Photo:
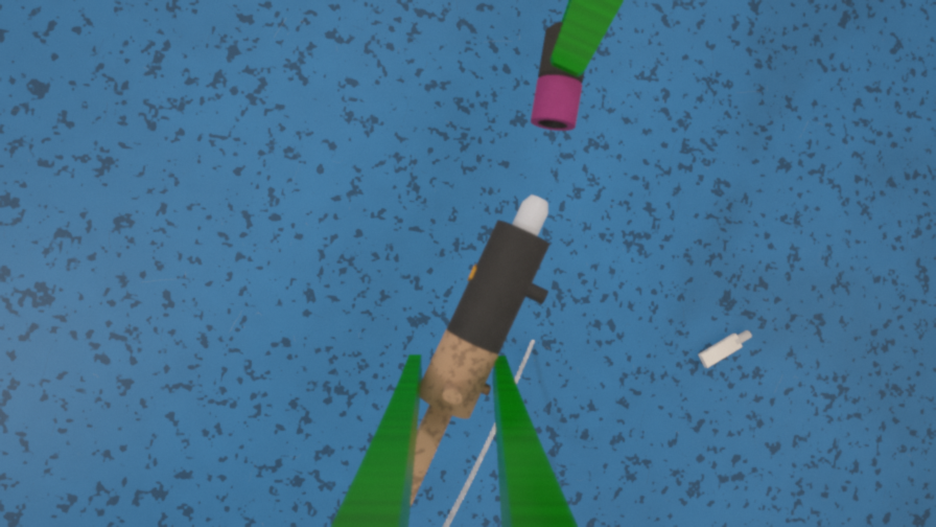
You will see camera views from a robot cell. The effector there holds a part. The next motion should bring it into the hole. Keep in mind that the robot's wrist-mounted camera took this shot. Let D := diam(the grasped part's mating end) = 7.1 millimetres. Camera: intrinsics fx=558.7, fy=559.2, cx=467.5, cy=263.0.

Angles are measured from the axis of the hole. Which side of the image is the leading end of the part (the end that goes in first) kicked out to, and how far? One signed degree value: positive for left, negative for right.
-16°
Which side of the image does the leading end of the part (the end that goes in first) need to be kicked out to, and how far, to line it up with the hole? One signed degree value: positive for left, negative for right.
16°
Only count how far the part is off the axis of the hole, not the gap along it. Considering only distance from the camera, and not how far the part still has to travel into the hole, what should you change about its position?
Move it closer to the camera
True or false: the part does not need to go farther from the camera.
True
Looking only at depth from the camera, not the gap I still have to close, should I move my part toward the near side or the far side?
Toward the near side.
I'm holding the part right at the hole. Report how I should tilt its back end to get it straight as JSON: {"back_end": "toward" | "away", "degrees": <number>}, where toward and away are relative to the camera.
{"back_end": "away", "degrees": 2}
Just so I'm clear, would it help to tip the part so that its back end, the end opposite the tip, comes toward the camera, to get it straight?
No
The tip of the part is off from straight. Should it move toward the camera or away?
toward
